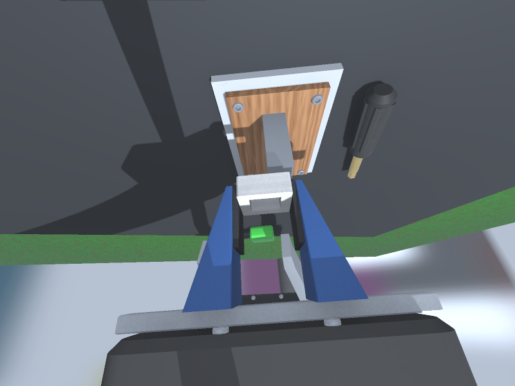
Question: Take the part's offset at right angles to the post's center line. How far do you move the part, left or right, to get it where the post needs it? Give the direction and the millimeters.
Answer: 8.6 mm right

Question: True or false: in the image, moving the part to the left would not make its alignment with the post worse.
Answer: False

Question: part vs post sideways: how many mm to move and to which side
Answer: 8.6 mm, right
